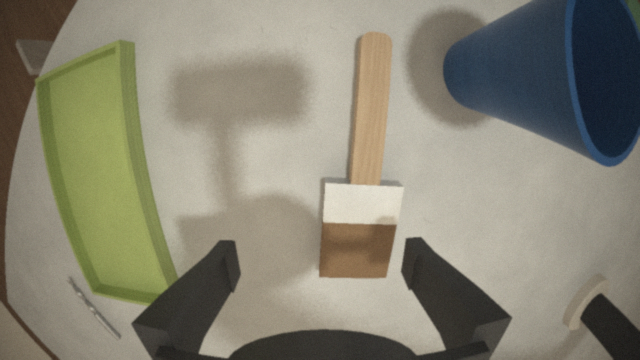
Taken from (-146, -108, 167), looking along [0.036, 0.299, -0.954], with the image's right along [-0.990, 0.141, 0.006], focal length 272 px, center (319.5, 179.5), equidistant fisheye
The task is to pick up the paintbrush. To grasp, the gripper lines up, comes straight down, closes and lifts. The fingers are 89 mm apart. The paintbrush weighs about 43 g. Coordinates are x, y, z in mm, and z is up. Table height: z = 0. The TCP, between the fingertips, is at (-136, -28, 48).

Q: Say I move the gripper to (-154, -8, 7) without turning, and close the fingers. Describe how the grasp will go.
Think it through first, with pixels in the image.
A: Open fingertips: (285, 246) and (411, 242)
Their height above the table: 7 mm
Way in: clear.
The fingers overlap it by 5 mm from their tips.
Width at the pads: 51 mm
Once gripped, the pads press on it about 5° from head-on.
Weight: about 43 g
Center of mass: (363, 190), 41 mm horizontally from the middle of where it's gripped
The pads can hold that.
Answer: It's held firmly, and lifts cleanly.
